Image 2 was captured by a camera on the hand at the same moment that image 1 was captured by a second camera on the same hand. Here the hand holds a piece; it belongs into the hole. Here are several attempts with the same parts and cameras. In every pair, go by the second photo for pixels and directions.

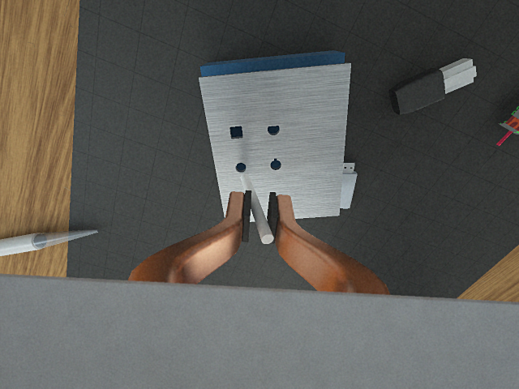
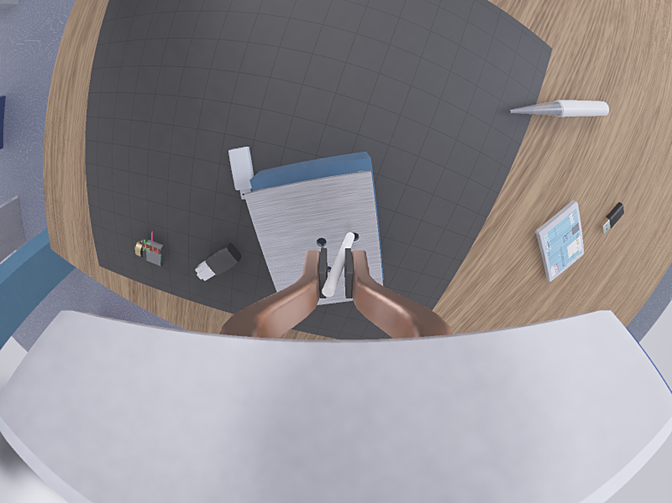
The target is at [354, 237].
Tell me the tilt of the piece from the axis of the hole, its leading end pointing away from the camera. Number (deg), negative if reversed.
3
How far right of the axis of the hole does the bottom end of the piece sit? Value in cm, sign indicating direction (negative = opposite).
-0.18
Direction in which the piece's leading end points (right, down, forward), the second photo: [0.22, -0.48, 0.85]
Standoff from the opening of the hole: 0.41 cm

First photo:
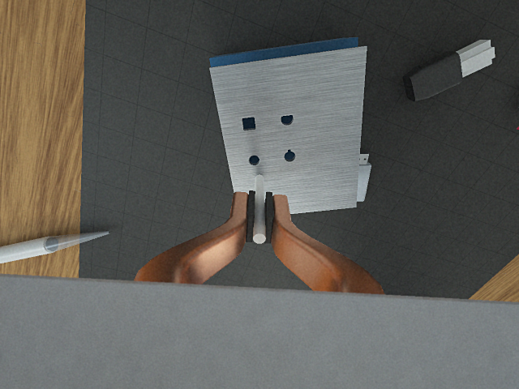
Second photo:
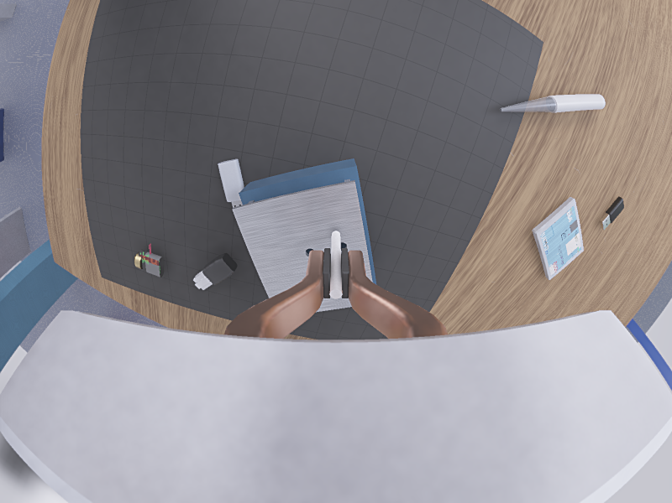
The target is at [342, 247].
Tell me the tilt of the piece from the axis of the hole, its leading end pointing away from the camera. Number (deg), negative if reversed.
0
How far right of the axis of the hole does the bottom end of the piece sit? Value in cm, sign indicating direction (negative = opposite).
-0.28
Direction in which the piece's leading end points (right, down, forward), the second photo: [0.00, -0.51, 0.86]
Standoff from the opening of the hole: 0.22 cm
